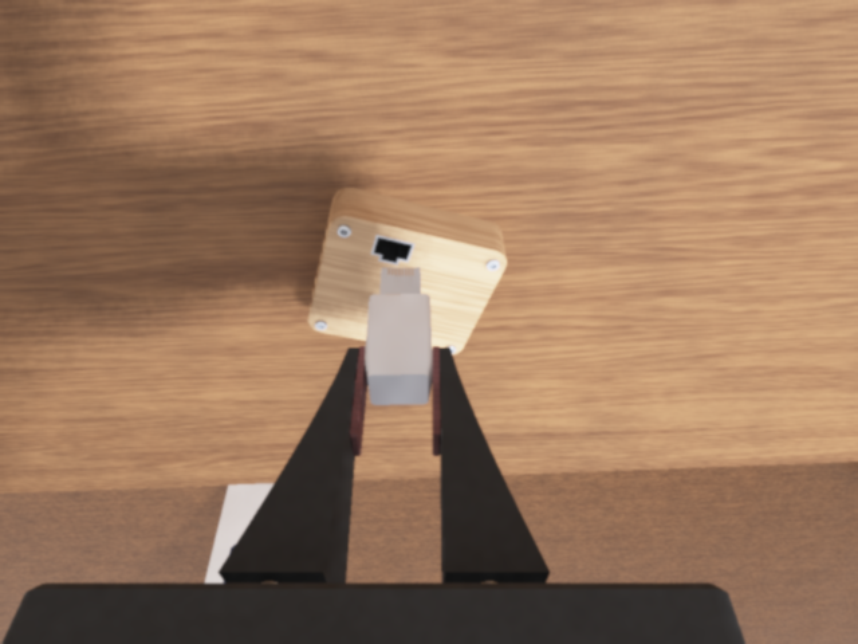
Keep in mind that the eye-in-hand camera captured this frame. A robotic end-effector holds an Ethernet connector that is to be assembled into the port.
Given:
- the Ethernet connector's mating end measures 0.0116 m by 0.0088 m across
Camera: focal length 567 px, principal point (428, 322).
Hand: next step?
Twist the Ethernet connector 17 degrees clockwise, as seen from its rear end. Shift the Ethernet connector 3.0 mm to the left and 13.3 mm further from the camera. Then slide it straight in.
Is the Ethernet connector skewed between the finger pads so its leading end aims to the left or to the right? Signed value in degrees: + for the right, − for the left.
-1
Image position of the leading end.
(401, 275)
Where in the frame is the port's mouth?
(392, 248)
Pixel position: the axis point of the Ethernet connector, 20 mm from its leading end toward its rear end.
(400, 323)
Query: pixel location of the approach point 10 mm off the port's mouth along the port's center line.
(392, 267)
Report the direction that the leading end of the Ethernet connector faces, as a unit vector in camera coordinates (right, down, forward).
[-0.02, -0.72, 0.69]
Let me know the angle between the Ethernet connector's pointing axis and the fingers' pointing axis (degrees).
1 degree
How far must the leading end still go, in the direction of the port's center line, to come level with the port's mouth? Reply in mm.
28.8 mm
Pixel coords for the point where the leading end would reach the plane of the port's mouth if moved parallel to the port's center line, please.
(402, 218)
